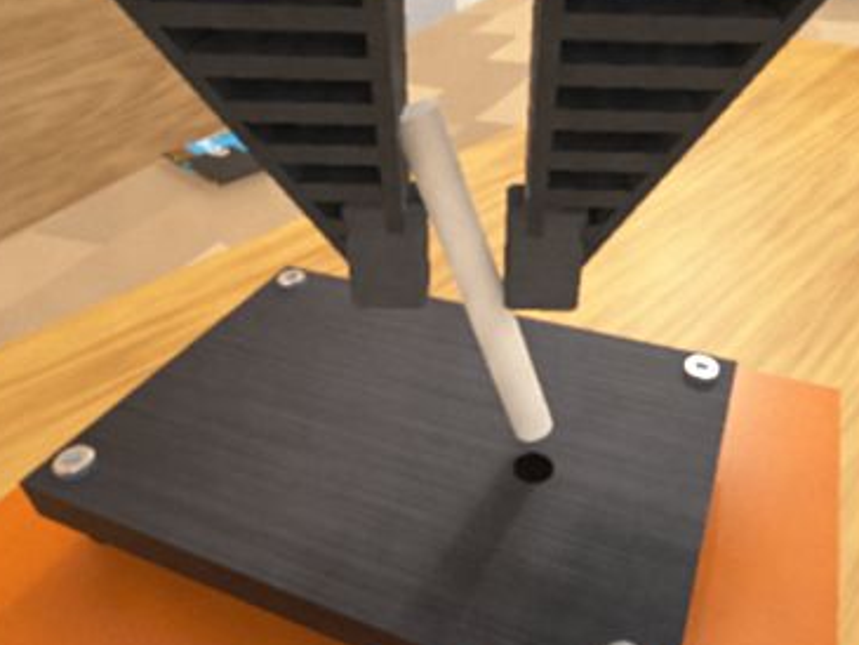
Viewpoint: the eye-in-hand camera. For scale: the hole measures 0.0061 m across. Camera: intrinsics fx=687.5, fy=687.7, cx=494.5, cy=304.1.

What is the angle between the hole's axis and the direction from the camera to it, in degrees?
42

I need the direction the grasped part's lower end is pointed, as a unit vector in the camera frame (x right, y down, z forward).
[0.29, 0.79, 0.53]

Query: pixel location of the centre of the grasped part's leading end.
[533, 426]

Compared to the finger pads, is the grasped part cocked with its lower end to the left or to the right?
Right

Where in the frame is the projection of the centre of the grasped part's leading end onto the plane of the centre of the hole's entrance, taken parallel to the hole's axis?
[533, 444]

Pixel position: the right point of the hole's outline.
[554, 467]

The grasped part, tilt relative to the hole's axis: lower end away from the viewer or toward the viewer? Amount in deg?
0°

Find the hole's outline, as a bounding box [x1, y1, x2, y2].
[512, 452, 554, 484]

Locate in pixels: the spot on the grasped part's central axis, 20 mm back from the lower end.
[493, 320]

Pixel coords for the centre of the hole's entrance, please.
[533, 467]

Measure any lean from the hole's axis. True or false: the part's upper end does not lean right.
true

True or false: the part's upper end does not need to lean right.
false

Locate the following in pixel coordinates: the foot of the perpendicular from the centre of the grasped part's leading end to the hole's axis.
[533, 450]

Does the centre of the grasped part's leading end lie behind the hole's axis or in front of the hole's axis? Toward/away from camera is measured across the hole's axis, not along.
Behind
